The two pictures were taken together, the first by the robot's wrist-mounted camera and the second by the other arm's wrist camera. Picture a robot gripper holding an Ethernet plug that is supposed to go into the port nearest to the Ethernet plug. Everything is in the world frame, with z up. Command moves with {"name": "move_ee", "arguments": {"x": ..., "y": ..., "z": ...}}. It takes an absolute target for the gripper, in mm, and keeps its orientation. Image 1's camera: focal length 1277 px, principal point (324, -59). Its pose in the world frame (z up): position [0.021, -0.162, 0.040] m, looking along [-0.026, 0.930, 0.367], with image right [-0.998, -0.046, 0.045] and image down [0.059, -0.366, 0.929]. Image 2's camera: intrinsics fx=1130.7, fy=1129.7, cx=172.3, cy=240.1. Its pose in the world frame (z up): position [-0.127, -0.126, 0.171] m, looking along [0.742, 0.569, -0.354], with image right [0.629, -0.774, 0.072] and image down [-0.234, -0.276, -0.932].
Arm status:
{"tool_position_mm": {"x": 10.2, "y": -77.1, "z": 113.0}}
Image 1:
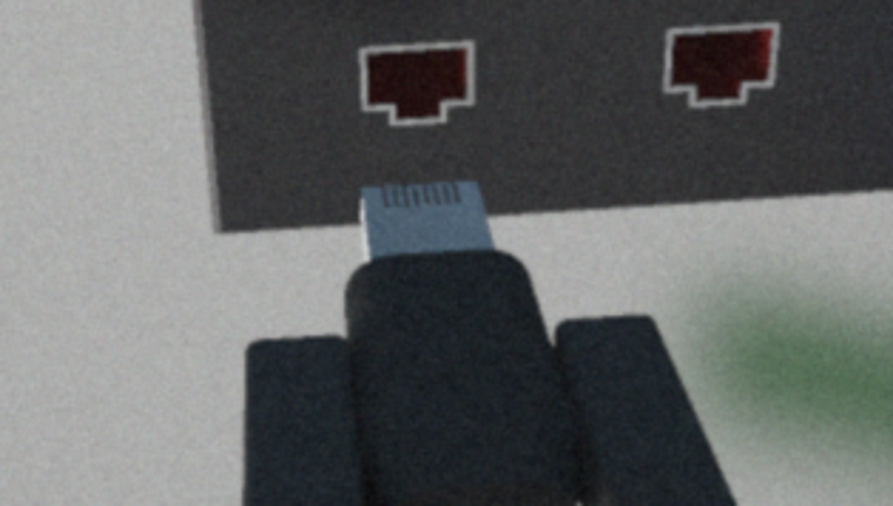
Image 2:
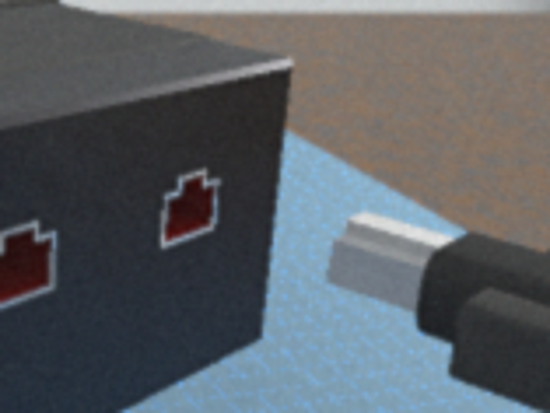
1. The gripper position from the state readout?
{"x": 10.2, "y": -77.1, "z": 113.0}
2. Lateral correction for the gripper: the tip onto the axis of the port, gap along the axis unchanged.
{"name": "move_ee", "arguments": {"x": 7.3, "y": -77.1, "z": 112.0}}
